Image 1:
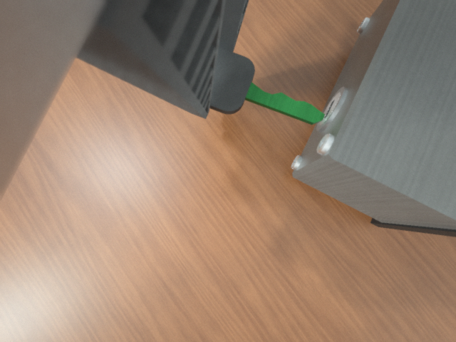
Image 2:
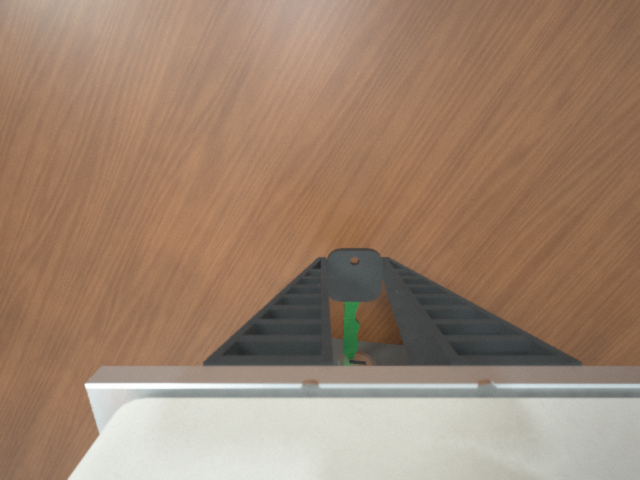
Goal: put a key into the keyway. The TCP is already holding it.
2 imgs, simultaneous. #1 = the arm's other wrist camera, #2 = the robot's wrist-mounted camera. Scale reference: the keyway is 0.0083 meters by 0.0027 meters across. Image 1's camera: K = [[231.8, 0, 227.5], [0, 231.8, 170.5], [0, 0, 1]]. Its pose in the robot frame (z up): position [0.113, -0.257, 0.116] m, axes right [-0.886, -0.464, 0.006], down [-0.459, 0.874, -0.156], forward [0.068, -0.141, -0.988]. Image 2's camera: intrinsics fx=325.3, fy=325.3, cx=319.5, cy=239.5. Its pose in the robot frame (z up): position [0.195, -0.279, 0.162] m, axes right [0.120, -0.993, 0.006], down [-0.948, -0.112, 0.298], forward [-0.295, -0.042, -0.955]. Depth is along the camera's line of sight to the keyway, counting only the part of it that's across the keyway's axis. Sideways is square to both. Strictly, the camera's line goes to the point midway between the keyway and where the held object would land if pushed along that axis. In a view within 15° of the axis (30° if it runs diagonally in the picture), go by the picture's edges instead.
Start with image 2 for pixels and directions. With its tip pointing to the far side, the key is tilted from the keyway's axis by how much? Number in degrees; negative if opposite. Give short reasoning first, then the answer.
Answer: If it were straight, the key would be seen about 54° from end-on
It's seen about 51° from end-on
Its tail end leans 54 - 51 = 3° to the near side, so its tip points to the far side
Answer: 3
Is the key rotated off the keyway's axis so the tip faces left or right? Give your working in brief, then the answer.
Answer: Tip at (350, 357)
50 mm back along its center line: (354, 263)
If it were straight, that would be at (367, 263)
The difference has a component of 12.6 px left
At about 2.28 px/mm, that's 12.6 / 2.28 = 5.5 mm
Its tail end leans asin(5.5 / 50) = 6° that way, so its tip points right
Answer: Right
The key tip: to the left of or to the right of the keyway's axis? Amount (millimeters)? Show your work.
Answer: Tip at (350, 357), keyway at (357, 362)
Gap along the axis ≈ 0.3 mm
Pushed straight in, it lands at (350, 358)
Its miss has a component of 7.4 px left
Scale that way ≈ 2.09 px/mm
Offset = 7.4 / 2.09 = 3.5 mm
Answer: Left, 3.5 mm
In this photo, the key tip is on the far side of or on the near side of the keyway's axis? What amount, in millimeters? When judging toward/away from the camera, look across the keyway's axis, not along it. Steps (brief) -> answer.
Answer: Image 2: tip at (350, 357), keyway at (357, 362)
Image 1: tip at (322, 117), keyway at (329, 109)
Let g be the gap along the axis, d the offset away from image 2's camera, and s the offset to the right in image 2
s ≈ -3.5 mm
In image 2 it looks 1.3 mm out along the axis: 0.8 g + 0.59 d + 0.01 s = 1.3
In image 1 it looks 0.4 mm out along the axis: 0.98 g + 0.17 d + 0.06 s = 0.4
Solving: g = 0.3 mm, d = 1.9 mm
Answer: Far side, 1.9 mm
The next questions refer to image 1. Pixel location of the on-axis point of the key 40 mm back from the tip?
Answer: (230, 83)
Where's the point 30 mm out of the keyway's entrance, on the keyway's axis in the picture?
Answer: (261, 76)
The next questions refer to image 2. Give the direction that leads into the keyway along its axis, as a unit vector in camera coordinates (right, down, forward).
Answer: [-0.12, 0.95, 0.30]
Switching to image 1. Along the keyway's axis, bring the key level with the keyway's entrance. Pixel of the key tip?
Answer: (323, 118)
